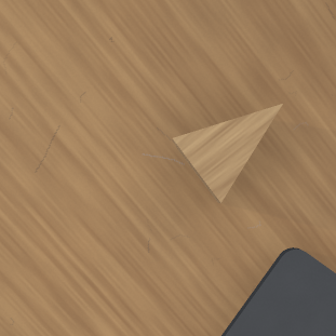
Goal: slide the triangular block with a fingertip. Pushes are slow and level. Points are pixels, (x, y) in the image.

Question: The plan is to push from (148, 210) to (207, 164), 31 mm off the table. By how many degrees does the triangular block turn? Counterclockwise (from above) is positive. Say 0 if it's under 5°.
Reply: 0

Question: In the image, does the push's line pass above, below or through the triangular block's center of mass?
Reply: Through it

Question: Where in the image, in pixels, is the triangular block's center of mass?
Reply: (223, 153)
